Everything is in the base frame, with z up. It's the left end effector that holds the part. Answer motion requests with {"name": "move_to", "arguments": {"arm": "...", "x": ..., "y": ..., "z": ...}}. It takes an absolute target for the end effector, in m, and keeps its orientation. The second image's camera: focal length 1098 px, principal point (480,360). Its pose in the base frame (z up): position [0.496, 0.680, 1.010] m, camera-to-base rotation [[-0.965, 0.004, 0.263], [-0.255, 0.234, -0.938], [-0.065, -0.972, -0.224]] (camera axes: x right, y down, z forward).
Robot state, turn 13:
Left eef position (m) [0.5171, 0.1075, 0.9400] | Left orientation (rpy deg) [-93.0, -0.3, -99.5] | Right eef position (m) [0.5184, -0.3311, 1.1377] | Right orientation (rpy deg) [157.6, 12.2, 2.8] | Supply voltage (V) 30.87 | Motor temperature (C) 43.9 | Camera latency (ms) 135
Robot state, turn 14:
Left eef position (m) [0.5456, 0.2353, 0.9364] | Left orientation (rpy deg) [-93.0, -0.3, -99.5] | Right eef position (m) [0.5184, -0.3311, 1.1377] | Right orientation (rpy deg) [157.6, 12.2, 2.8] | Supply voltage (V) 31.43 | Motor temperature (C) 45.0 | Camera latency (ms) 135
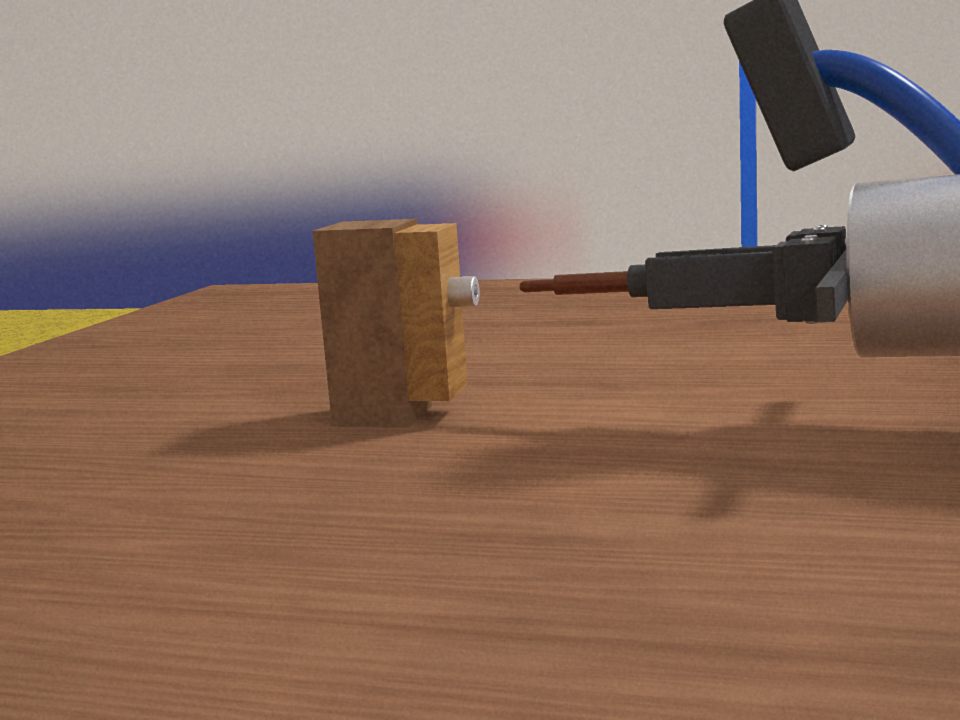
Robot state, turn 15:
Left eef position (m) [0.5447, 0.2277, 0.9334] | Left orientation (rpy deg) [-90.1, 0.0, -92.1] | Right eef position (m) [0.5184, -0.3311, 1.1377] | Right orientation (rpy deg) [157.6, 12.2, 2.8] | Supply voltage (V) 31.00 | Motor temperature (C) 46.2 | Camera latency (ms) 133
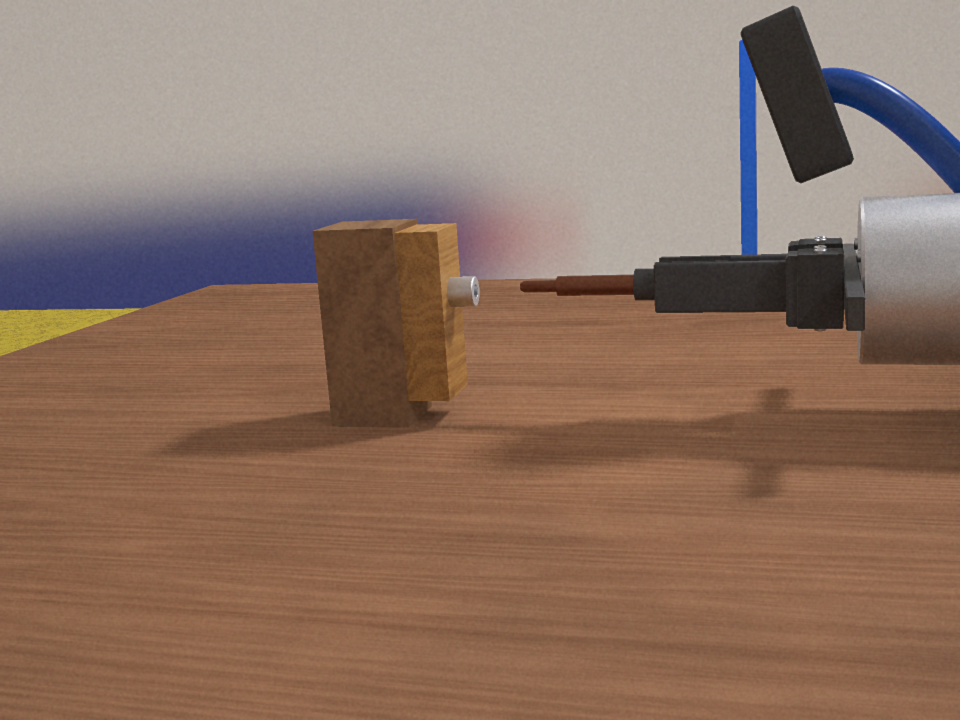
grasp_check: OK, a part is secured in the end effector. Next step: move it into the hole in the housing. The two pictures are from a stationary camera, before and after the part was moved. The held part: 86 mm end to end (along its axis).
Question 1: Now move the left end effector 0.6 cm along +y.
{"name": "move_to", "arguments": {"arm": "left", "x": 0.5447, "y": 0.2337, "z": 0.9334}}
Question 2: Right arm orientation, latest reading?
[157.6, 12.2, 2.8]
